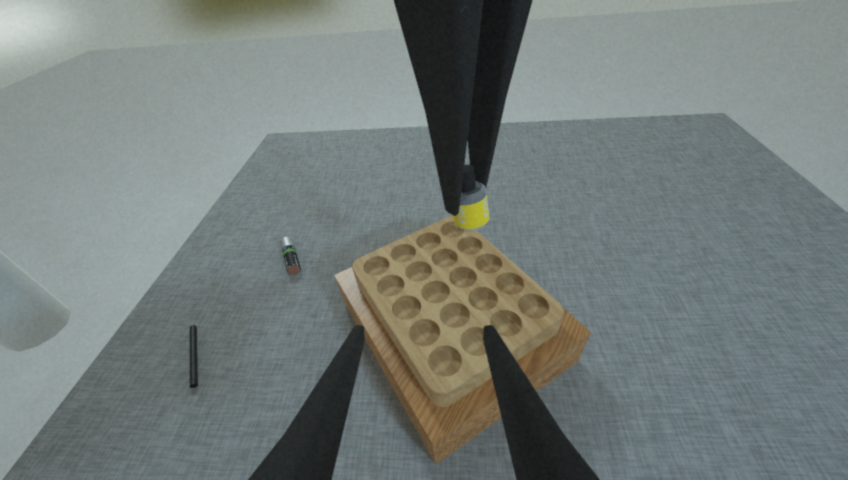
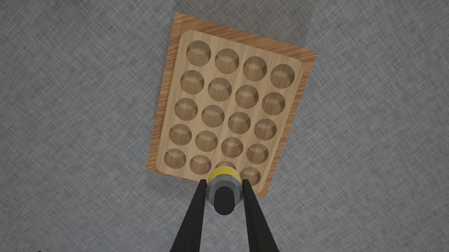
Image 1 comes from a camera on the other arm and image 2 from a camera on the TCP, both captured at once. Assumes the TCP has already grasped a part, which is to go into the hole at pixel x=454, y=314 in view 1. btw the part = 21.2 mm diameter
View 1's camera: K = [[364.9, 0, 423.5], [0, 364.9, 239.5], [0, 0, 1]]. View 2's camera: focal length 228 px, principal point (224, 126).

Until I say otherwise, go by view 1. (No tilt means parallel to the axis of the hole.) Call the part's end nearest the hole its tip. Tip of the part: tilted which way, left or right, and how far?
8° to the right
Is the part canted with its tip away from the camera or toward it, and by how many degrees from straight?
Tip toward the camera, 7°
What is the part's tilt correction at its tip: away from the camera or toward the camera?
The tip needs 7° away from the camera.
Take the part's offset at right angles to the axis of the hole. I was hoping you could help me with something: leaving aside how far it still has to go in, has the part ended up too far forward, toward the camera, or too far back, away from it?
back
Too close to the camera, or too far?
Too far.
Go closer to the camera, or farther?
Closer.
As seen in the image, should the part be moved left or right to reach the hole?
Left
